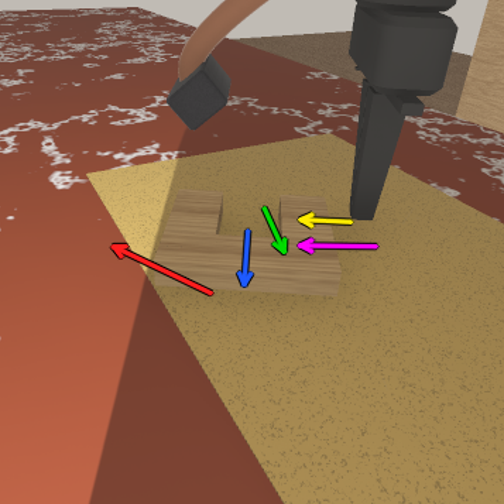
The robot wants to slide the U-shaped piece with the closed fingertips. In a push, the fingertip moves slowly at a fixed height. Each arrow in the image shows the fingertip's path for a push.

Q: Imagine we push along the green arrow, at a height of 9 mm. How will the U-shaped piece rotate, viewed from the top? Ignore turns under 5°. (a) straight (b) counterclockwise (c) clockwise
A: c
